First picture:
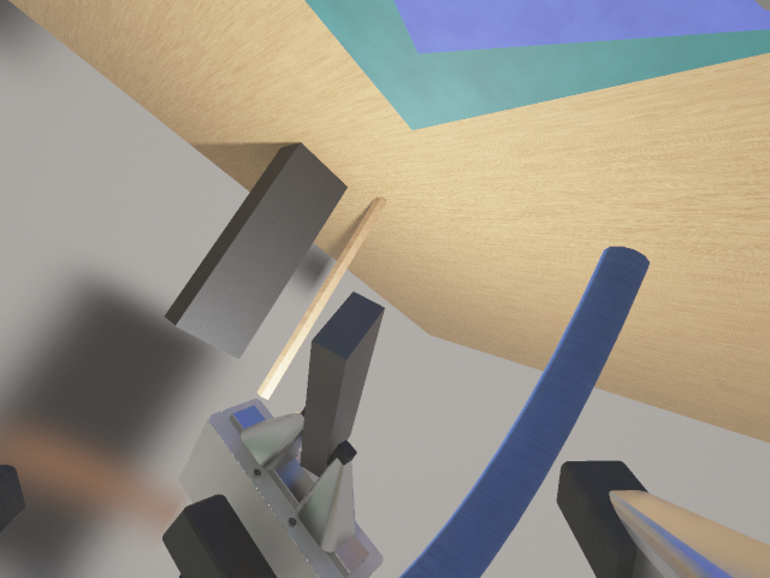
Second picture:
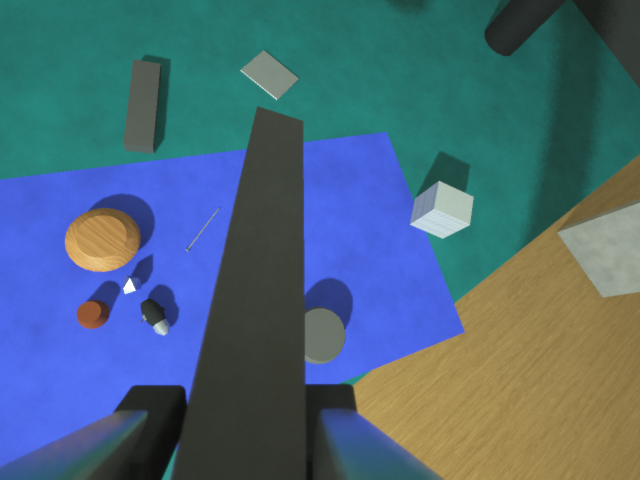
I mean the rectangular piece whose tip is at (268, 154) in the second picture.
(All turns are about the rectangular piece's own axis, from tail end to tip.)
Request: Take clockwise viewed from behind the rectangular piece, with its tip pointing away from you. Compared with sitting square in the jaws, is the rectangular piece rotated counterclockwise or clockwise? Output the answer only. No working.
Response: Clockwise
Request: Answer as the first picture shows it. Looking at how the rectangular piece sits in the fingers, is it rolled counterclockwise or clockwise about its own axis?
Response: Counterclockwise
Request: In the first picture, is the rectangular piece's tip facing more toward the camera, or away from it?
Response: Toward
